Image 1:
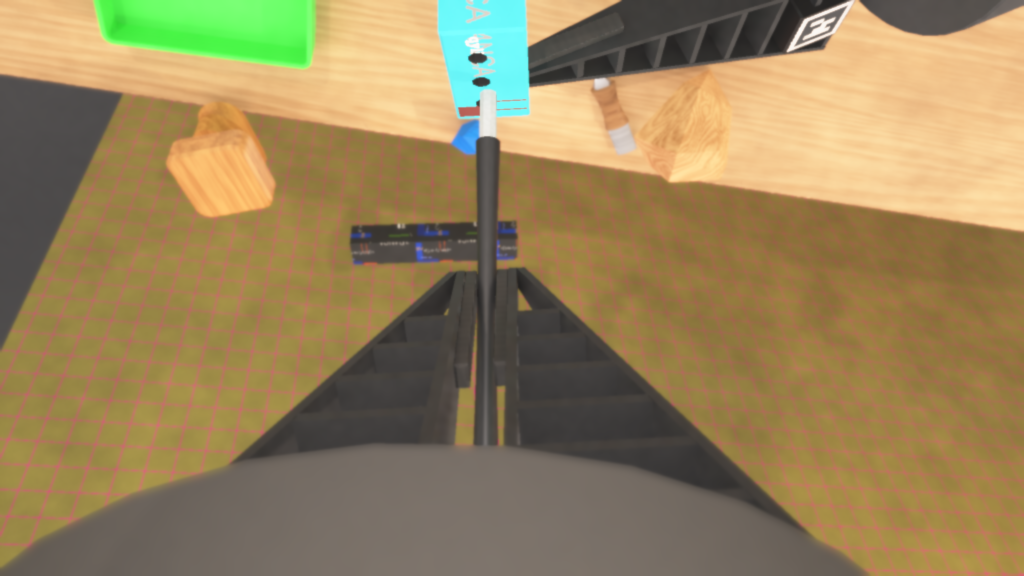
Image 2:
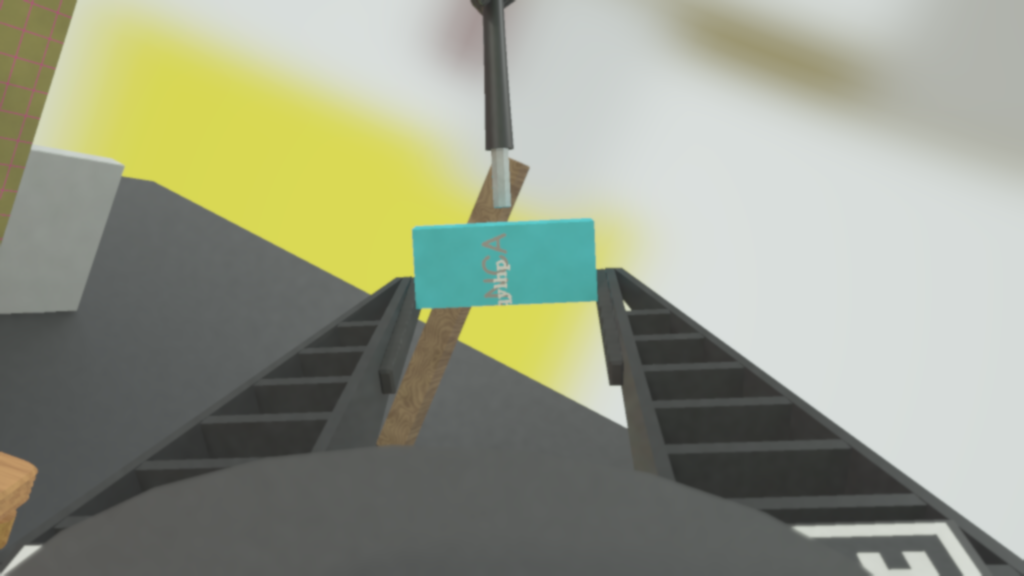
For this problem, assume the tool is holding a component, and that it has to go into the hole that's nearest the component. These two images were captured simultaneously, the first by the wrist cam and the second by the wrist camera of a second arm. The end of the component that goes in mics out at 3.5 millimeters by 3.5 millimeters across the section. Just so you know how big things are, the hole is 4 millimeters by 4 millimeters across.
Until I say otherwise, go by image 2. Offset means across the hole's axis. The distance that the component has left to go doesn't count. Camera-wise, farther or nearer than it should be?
Nearer
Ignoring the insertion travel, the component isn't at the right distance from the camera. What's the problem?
It's too close to the camera.
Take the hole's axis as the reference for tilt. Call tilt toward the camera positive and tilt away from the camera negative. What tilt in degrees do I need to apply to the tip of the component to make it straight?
-1.7°
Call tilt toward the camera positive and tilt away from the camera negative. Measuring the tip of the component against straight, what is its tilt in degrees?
+1.7°
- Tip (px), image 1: [488, 93]
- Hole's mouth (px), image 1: [481, 82]
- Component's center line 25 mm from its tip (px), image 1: [487, 200]
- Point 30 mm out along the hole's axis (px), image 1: [484, 210]
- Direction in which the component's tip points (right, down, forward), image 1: [0.00, -0.96, 0.26]
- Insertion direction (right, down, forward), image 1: [-0.03, -0.96, 0.27]
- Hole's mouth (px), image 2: [501, 222]
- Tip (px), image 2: [502, 207]
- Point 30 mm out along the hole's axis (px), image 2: [494, 73]
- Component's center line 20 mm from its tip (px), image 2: [497, 107]
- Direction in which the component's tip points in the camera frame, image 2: [0.05, 1.00, 0.05]
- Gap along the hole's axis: 3 mm
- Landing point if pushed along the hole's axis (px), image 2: [502, 222]
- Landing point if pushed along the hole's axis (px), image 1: [488, 80]
